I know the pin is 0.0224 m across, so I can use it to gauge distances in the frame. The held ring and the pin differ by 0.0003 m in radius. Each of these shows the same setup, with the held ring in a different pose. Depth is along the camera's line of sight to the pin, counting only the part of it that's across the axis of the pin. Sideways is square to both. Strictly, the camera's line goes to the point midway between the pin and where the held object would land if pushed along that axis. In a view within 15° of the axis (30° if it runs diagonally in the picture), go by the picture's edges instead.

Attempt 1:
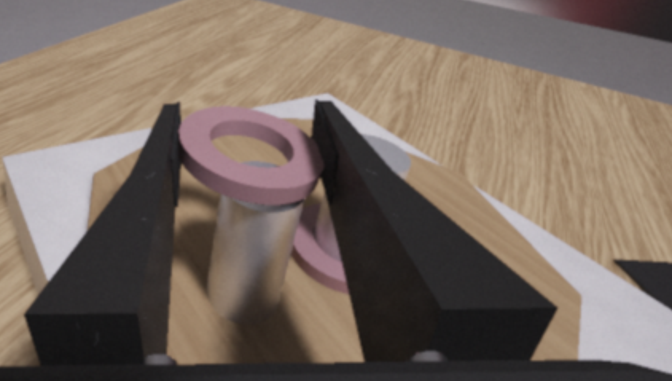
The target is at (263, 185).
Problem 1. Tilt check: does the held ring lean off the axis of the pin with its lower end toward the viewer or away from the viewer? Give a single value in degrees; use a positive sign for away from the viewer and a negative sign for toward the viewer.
-1
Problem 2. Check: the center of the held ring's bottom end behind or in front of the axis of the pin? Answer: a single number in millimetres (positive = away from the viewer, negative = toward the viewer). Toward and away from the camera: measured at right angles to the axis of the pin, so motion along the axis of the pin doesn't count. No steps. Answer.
4
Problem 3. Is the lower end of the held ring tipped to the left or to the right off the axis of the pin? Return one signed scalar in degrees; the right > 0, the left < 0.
-5
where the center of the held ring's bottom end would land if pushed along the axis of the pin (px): (245, 173)

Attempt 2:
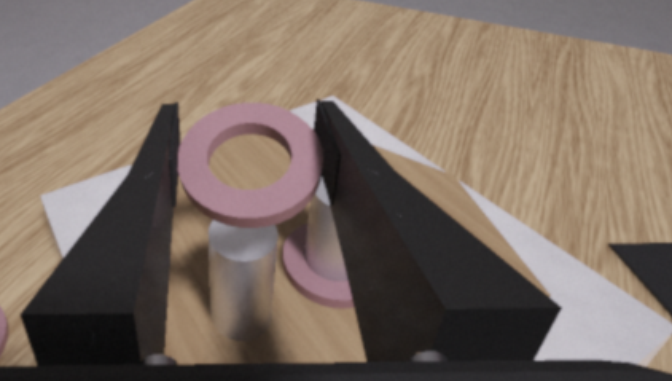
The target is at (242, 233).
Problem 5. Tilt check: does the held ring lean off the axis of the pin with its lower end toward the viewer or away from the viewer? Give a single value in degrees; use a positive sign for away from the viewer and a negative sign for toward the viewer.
14
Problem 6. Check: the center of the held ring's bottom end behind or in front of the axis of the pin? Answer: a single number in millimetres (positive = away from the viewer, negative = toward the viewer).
-5
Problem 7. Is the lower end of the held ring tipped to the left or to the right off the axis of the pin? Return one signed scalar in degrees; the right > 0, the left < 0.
4
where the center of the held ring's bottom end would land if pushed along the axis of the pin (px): (247, 245)

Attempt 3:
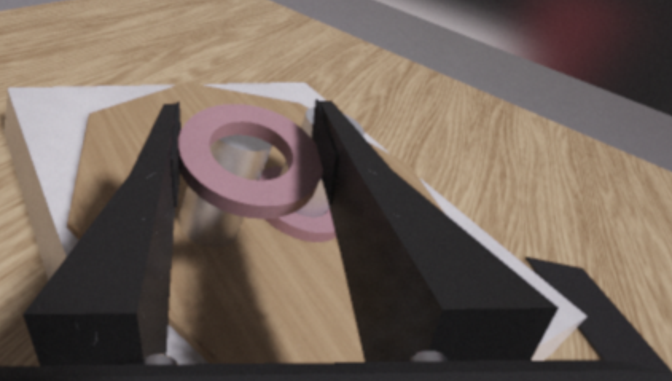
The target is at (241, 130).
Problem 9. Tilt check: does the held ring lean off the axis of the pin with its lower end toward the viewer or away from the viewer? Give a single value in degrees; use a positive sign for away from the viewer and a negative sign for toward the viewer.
9
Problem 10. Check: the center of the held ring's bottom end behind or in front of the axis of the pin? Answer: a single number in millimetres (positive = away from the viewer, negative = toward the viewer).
-23
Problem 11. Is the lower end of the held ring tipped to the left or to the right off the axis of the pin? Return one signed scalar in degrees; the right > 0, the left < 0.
3
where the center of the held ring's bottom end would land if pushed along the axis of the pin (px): (243, 174)

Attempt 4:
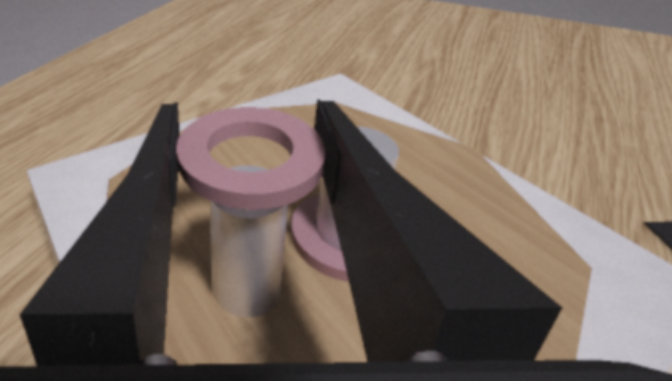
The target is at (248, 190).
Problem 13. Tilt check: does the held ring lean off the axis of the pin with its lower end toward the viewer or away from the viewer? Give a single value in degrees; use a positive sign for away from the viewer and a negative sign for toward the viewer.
0
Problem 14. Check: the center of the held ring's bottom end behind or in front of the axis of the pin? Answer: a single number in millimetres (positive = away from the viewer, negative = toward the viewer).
0
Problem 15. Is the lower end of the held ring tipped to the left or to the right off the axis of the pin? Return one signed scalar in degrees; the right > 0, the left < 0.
0
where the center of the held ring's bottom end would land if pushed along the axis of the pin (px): (248, 190)

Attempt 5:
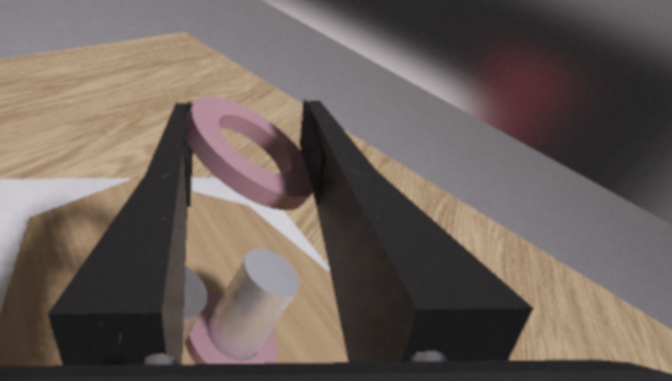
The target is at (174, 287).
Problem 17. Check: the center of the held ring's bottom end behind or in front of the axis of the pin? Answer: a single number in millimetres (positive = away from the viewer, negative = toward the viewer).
-2
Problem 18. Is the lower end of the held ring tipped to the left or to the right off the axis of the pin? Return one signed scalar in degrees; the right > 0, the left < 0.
-8
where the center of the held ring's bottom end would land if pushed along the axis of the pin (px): (174, 291)

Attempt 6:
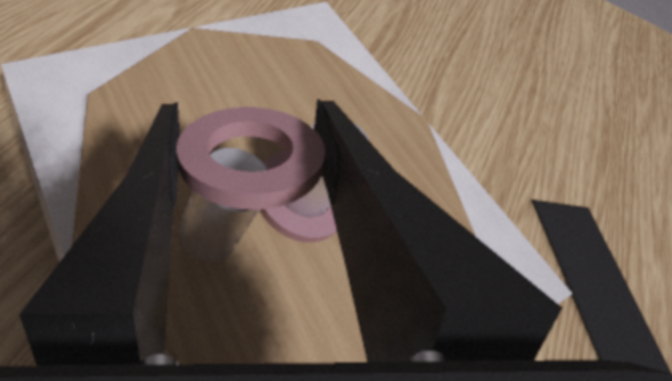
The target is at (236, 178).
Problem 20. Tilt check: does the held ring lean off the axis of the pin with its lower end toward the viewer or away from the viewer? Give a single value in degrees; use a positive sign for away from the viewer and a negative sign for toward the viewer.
-14
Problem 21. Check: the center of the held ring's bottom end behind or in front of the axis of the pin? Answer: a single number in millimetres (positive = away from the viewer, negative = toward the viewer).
-5
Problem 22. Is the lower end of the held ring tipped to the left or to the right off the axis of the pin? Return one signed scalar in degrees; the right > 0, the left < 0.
20
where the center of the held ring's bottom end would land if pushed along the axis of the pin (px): (232, 192)

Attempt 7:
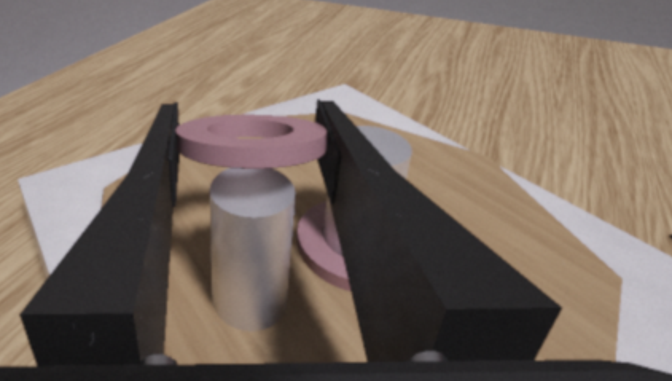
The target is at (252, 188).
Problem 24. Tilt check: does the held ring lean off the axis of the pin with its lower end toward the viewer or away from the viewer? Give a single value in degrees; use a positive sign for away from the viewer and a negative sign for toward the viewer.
-18
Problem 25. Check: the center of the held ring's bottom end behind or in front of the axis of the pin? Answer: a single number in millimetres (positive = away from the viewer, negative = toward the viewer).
7
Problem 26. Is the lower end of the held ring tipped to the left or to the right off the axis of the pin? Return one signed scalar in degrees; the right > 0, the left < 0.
1
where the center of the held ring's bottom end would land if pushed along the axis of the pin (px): (249, 173)

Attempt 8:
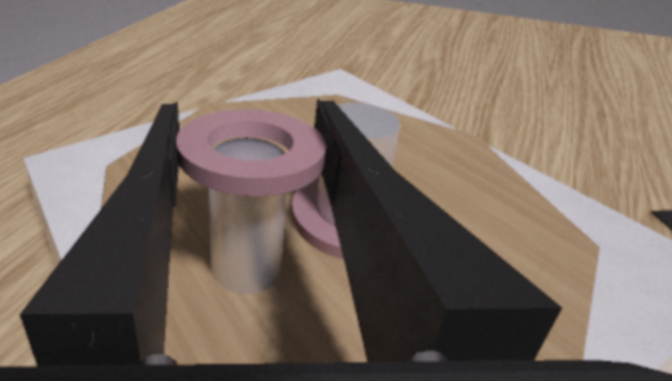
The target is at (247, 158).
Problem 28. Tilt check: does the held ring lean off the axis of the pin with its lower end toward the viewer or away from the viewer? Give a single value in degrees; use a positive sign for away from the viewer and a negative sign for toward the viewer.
-6
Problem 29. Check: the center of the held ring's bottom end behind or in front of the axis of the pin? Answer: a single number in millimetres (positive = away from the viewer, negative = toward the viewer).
-3
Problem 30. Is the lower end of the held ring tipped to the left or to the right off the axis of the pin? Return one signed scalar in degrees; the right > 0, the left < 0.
-1
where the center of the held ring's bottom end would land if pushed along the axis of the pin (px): (249, 165)
